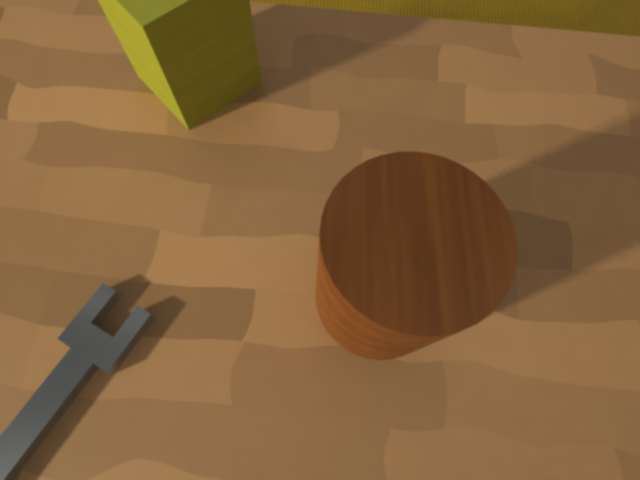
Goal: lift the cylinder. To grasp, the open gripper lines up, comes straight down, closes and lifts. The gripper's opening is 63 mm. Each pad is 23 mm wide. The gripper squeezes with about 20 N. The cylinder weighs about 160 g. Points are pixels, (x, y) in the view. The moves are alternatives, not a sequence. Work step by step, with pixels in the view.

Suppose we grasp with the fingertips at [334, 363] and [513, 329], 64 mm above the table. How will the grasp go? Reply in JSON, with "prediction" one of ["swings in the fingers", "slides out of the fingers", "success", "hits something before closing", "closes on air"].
Way in: clear.
The fingers overlap it by 19 mm from their tips.
They meet a corner or a slope.
That's too steep for friction to hold.
Answer: {"prediction": "slides out of the fingers"}

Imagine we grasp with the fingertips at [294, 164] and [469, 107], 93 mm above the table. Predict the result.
Way in: clear.
Between the pads: nothing. They close 10 mm short of it.
Answer: The fingers miss it, and close on air.
